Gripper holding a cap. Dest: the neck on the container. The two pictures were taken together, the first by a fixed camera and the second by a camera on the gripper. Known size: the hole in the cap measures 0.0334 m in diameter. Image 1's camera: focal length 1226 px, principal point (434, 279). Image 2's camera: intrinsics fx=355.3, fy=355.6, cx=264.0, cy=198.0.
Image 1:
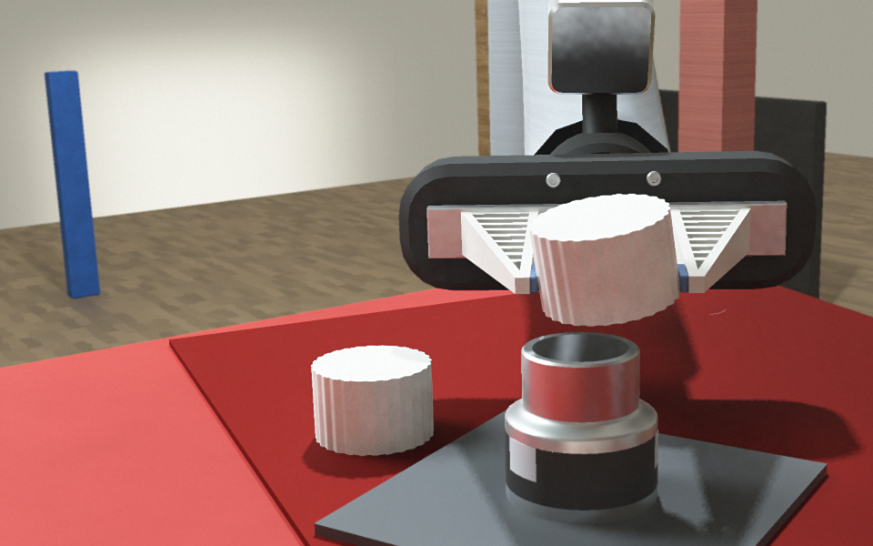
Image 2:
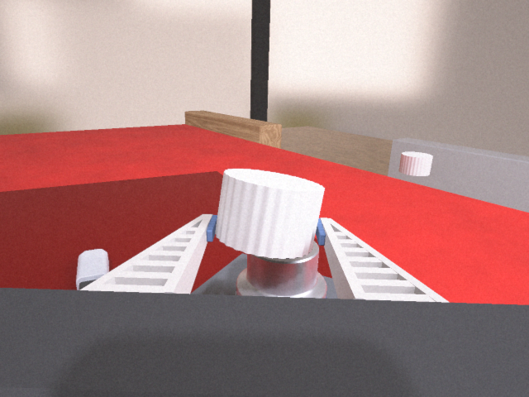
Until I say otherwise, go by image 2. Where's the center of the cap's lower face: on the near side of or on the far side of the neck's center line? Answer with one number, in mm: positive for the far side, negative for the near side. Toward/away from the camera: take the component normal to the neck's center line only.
-15.8

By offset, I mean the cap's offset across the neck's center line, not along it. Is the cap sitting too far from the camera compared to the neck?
No

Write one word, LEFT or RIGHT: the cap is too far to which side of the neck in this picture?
LEFT

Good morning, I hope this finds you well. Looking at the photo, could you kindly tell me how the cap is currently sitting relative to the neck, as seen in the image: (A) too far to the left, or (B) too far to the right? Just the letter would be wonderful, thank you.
A

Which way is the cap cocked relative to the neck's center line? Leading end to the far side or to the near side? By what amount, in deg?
near side, 7°

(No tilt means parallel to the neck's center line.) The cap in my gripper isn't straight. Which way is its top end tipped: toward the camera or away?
Away from the camera.

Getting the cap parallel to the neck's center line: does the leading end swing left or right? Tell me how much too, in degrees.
right, 8°

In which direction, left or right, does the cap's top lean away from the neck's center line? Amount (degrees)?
right, 8°

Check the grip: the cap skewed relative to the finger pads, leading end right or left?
left
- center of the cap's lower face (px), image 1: (610, 298)
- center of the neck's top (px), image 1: (580, 347)
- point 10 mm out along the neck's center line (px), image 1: (580, 312)
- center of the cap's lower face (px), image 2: (263, 239)
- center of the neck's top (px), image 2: (283, 244)
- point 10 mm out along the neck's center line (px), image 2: (284, 224)
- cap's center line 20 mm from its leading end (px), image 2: (272, 190)
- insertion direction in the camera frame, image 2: [-0.03, 0.95, 0.32]
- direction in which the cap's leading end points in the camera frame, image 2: [-0.16, 0.96, 0.21]
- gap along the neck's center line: 9.9 mm
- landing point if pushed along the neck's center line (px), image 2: (263, 260)
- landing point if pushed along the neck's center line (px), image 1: (610, 332)
